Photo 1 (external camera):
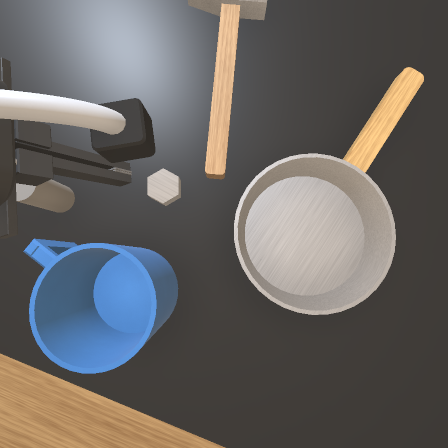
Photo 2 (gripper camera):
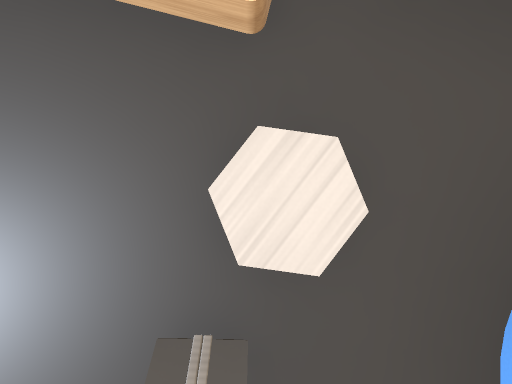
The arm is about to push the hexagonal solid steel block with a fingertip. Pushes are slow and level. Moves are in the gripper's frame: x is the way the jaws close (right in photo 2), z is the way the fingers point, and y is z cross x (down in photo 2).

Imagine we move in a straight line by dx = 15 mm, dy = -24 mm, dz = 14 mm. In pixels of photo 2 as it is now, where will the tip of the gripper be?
(268, 242)

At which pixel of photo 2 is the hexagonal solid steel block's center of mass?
(285, 201)

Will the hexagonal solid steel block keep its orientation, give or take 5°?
Yes.
